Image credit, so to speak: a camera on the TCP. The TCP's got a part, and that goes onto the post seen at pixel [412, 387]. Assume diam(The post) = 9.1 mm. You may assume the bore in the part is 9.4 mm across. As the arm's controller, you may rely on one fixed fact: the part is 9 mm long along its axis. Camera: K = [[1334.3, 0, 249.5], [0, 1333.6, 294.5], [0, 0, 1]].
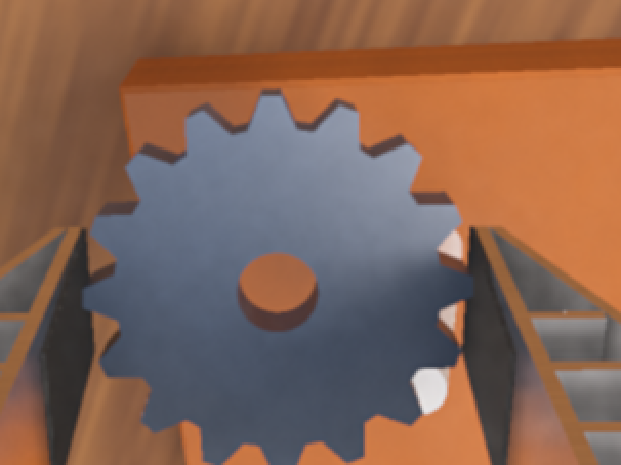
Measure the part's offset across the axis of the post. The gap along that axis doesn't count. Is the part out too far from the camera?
No
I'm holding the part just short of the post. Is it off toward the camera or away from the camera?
It's off toward the camera.
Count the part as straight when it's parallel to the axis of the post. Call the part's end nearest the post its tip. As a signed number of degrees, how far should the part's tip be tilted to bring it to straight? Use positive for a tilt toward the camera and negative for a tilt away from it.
+20°
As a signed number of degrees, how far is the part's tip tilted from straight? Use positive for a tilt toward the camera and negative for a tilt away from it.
-20°
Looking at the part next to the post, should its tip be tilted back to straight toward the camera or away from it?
Its tip should be tilted back toward the camera.
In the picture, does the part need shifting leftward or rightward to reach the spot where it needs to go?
It needs shifting rightward.
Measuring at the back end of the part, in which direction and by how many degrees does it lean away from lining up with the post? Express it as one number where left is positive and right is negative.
-6°
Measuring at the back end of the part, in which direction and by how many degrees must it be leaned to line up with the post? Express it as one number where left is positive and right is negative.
+6°
